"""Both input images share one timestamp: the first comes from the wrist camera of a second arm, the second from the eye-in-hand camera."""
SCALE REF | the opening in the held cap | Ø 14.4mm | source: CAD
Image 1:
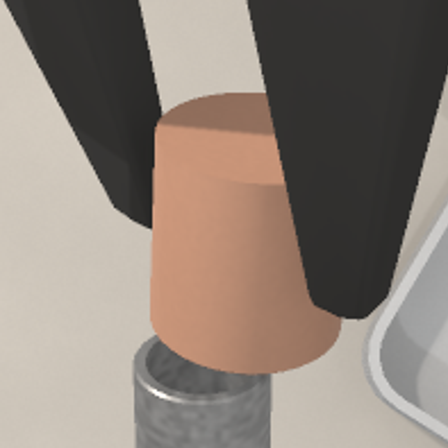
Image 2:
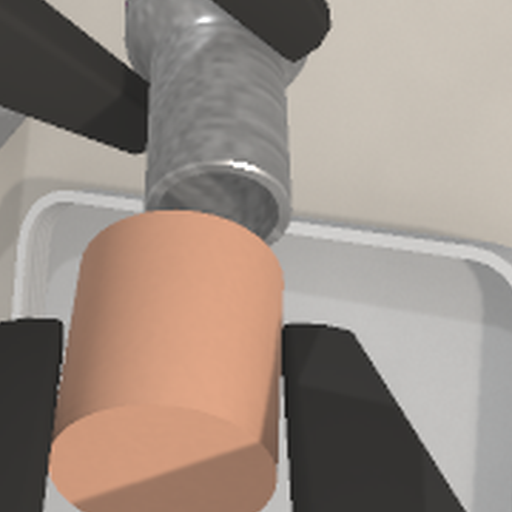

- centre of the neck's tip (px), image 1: (202, 360)
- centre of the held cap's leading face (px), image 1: (245, 317)
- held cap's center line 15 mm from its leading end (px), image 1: (255, 179)
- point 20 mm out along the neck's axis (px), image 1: (202, 176)
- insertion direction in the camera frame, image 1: [0.00, 0.92, 0.40]
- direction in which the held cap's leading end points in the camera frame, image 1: [-0.05, 0.90, 0.43]
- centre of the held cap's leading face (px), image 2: (181, 276)
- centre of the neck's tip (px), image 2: (218, 214)
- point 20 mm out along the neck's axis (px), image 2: (218, 404)
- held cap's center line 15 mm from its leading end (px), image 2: (167, 423)
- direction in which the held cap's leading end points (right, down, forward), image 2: [0.06, -0.61, 0.79]
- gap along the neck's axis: 5.1 mm
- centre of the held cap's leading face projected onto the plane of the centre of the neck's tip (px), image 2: (182, 232)
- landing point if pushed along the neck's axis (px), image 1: (244, 361)
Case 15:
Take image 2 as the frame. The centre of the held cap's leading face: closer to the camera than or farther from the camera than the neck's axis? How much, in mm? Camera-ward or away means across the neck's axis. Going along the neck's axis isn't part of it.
farther, 2.5 mm
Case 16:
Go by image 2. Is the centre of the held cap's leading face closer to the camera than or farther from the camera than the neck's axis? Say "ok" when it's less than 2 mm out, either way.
farther
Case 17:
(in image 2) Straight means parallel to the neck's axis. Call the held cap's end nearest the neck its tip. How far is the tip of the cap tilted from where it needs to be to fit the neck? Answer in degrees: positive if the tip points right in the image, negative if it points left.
+4°
